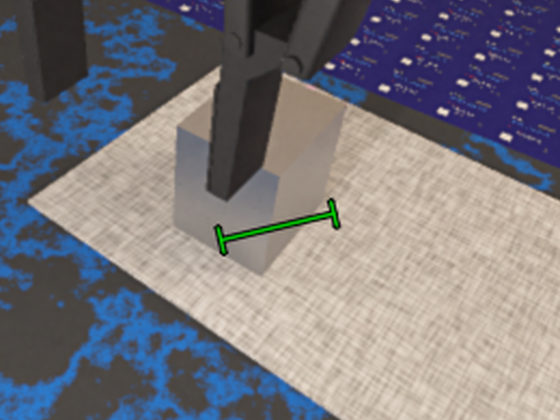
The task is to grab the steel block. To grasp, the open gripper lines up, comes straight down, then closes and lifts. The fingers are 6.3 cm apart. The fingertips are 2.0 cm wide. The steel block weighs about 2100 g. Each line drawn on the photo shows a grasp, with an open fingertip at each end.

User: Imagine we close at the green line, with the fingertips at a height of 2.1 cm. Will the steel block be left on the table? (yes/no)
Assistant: yes
